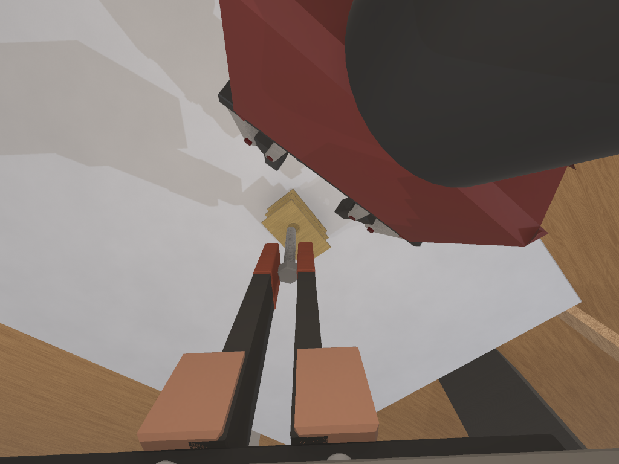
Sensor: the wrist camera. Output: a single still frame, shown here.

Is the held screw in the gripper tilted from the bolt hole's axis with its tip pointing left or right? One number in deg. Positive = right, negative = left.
-1
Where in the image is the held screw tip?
(291, 230)
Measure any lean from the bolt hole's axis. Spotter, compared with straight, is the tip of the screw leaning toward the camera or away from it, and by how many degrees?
Toward the camera, 5°
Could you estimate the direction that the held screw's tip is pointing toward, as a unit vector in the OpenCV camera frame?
[-0.03, -0.51, 0.86]
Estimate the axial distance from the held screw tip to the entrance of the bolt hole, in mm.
4 mm
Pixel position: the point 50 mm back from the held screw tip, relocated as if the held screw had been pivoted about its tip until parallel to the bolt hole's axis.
(287, 263)
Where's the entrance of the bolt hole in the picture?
(293, 228)
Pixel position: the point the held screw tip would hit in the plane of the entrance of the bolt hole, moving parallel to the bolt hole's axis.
(291, 228)
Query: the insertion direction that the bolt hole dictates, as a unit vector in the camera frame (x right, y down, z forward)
[-0.02, -0.43, 0.90]
